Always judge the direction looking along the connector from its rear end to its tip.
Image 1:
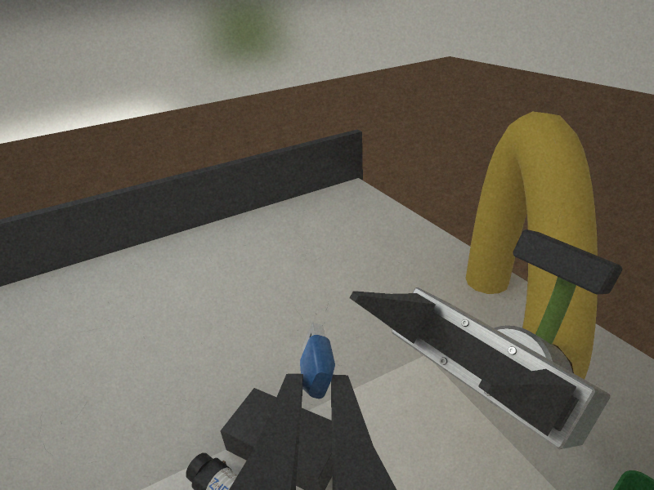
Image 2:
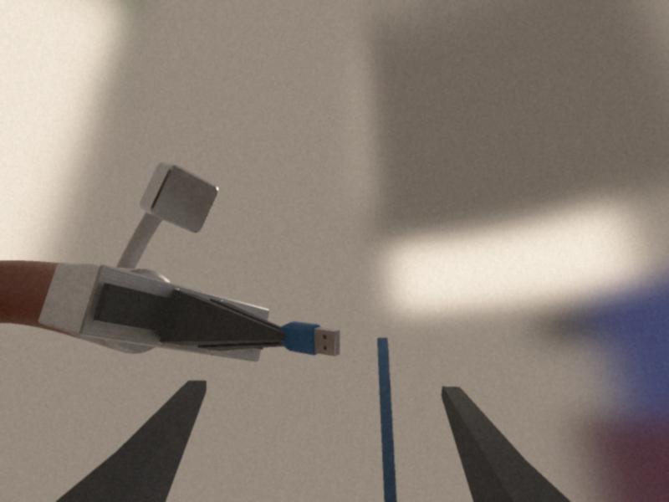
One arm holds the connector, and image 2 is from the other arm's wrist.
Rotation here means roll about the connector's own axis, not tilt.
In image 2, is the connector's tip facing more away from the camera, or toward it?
toward
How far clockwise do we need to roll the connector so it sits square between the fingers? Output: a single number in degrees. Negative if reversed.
-19
